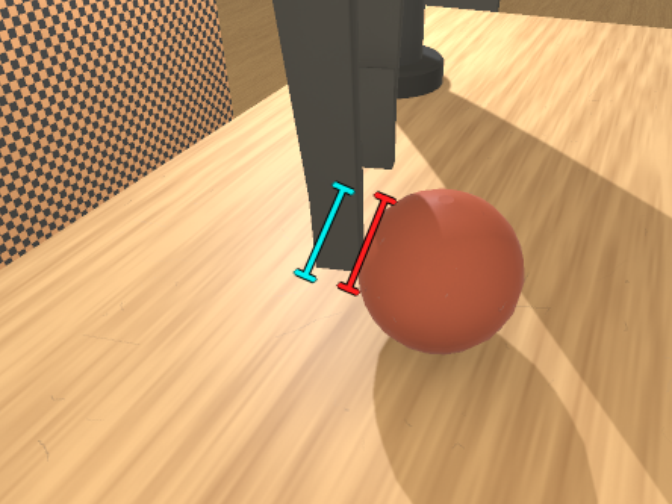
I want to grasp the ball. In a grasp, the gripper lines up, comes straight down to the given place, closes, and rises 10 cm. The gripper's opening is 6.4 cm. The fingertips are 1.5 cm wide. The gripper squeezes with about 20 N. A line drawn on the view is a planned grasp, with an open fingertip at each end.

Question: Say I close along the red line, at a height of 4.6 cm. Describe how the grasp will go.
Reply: It slips out as the fingers close.
